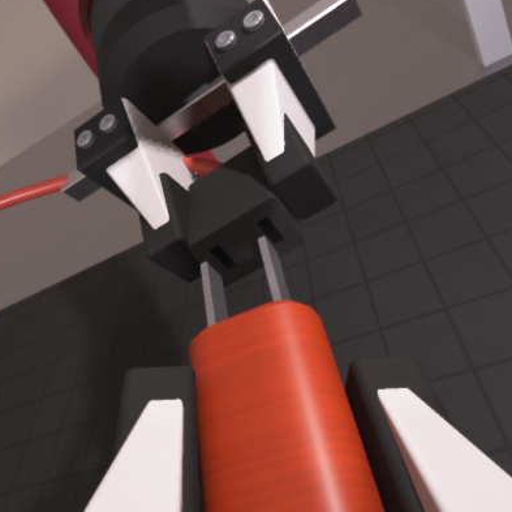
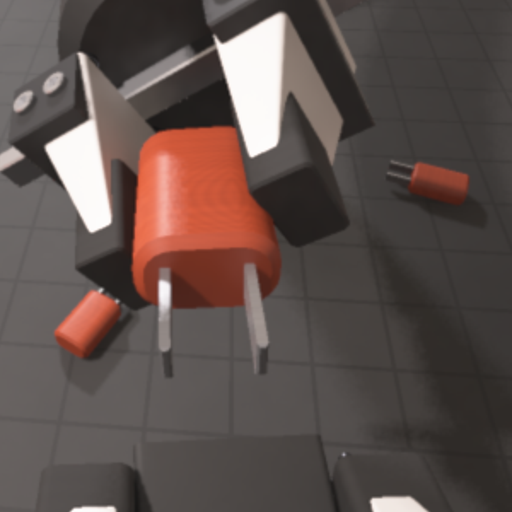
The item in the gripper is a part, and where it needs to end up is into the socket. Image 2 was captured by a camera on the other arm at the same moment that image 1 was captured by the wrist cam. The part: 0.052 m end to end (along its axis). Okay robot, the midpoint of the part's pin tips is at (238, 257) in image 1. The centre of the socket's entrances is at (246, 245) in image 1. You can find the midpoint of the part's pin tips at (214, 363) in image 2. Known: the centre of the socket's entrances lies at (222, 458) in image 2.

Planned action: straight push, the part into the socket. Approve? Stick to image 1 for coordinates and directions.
No. Swing the part's tail end 2 deg to the left and 14 deg toward the viewer, pivoting on its leading end. Turn it 5 deg anticlockwise, as seen from its tail end. Shift the part 2.1 mm to the right and 5.3 mm away from the viewer. Then guide it straight in.

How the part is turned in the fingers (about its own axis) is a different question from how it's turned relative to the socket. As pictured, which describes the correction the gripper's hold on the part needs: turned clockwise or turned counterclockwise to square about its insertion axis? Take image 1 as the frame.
It needs to be turned clockwise.

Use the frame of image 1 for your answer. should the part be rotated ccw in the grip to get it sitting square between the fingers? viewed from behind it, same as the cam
no
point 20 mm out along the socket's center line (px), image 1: (258, 308)
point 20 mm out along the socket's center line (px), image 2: (205, 322)
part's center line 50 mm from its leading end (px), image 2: (197, 164)
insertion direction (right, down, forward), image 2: [0.05, 0.79, -0.61]
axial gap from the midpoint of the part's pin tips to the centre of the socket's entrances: 10.6 mm
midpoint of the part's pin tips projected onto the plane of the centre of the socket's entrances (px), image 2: (224, 443)
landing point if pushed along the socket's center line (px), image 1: (234, 227)
